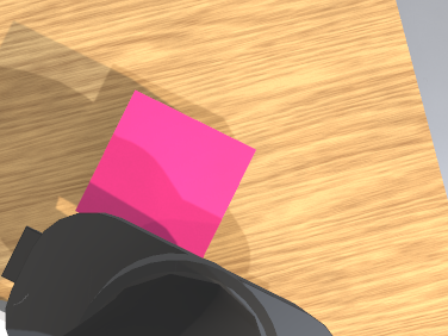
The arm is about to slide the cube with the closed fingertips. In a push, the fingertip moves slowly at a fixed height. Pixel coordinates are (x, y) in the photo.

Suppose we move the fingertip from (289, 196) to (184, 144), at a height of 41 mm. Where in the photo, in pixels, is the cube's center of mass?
(165, 182)

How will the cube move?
It slides, and turns counterclockwise by about 30° (seen from above).
